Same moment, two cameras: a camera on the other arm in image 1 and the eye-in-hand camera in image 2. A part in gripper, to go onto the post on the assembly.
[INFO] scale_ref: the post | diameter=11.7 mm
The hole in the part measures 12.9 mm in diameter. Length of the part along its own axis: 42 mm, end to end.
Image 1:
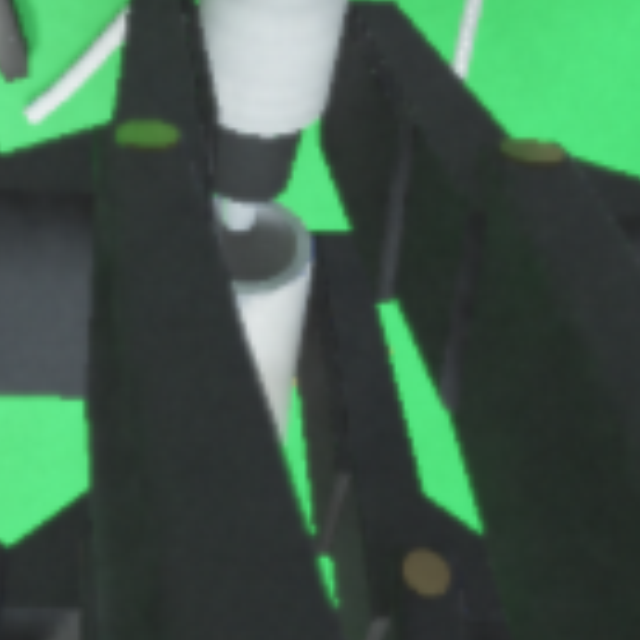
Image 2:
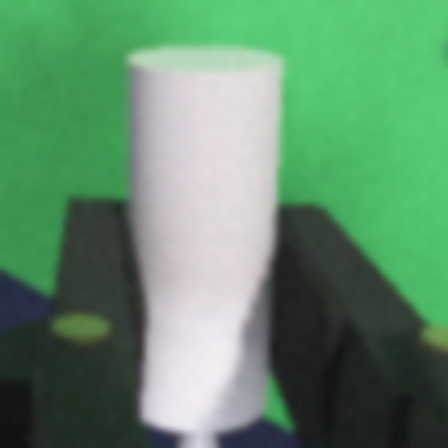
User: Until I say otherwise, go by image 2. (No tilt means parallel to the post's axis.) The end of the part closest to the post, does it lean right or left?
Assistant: It leans right.

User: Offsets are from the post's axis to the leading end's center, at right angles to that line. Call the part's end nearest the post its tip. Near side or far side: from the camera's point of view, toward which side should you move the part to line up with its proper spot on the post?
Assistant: Far side
